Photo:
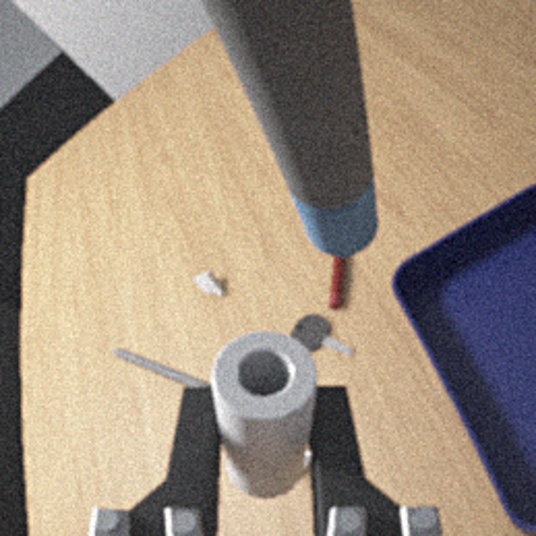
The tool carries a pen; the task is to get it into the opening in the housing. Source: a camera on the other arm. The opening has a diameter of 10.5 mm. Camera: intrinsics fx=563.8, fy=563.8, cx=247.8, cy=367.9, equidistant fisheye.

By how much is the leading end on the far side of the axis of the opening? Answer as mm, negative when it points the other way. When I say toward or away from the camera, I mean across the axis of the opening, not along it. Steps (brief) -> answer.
Leading end at (342, 226), opening at (264, 372)
Gap along the axis ≈ 49.8 mm
Pushed straight in, it lands at (314, 422)
Its miss has a component of 46.9 px towards the camera
Scale that way ≈ 4.54 px/mm
Offset = 46.9 / 4.54 = 10.3 mm
Answer: -10.3
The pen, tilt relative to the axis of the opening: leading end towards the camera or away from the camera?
Away
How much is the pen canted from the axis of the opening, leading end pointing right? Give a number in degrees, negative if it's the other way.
11
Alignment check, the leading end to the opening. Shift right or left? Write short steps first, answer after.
Leading end at (342, 226), opening at (264, 372)
Gap along the axis ≈ 49.8 mm
Pushed straight in, it lands at (314, 422)
Its miss has a component of 52.5 px right
Scale that way ≈ 5.2 px/mm
Offset = 52.5 / 5.2 = 10.1 mm
Answer: Left
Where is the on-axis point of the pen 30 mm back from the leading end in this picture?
(298, 63)
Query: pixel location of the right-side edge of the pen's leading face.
(370, 226)
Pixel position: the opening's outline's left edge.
(238, 370)
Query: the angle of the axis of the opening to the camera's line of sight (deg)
32°
